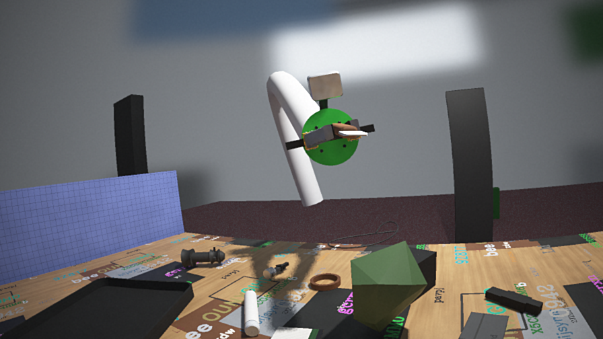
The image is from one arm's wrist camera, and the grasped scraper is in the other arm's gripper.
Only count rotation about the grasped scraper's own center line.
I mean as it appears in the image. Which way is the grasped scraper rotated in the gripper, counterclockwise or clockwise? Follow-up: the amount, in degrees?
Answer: clockwise, 11 degrees

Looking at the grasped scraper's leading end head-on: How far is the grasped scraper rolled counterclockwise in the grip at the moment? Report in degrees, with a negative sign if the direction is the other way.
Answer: -11

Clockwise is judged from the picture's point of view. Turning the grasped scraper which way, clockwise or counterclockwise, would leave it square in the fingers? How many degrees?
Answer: counterclockwise, 11 degrees
